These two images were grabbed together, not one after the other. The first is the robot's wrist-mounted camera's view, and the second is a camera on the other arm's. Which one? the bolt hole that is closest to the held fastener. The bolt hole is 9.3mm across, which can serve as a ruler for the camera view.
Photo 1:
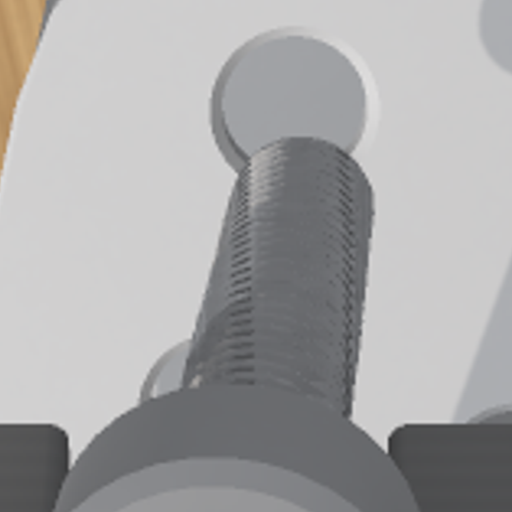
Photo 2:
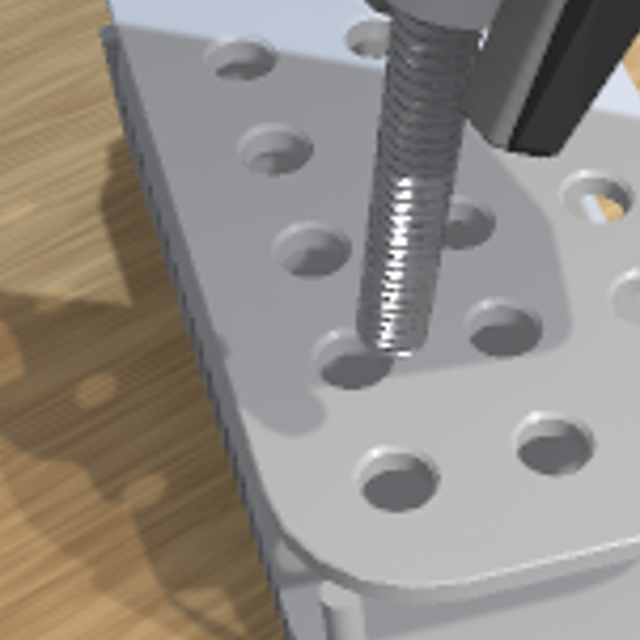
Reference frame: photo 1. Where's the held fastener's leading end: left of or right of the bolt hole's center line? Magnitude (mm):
0.2 mm left
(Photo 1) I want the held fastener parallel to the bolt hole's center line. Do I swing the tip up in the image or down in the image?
Down
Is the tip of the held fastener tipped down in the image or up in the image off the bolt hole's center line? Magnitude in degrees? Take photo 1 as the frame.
8 degrees up
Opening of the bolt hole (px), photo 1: [294, 111]
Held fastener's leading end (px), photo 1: [302, 202]
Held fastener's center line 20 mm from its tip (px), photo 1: [275, 350]
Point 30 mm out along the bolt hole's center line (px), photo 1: [309, 222]
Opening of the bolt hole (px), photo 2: [396, 477]
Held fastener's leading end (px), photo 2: [391, 332]
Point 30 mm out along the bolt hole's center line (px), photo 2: [383, 282]
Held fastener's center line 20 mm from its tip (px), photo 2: [414, 175]
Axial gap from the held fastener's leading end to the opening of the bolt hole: 23.2 mm
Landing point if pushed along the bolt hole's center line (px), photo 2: [400, 477]
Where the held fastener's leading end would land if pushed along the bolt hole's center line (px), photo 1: [292, 119]
